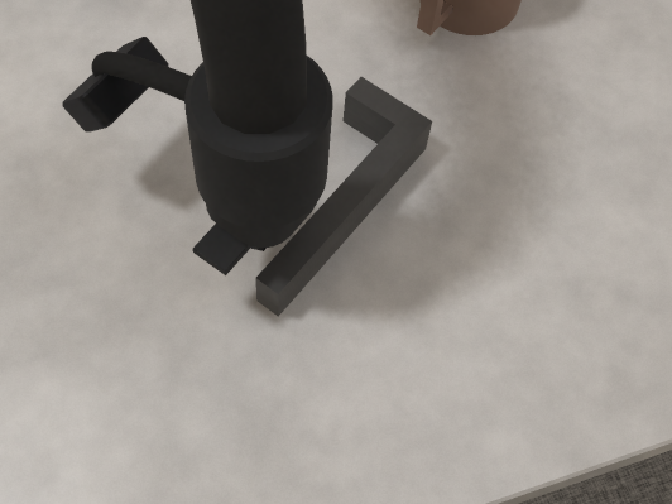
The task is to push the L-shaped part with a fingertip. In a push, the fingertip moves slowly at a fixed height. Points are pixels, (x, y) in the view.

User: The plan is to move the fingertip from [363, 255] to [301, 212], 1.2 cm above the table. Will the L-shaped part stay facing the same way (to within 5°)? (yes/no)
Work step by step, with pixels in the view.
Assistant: In the view, it goes mostly left.
The center of mass is at [352, 189].
The push's line passes below the center of mass.
Pushing left, below the center of mass, turns it clockwise.
Answer: no
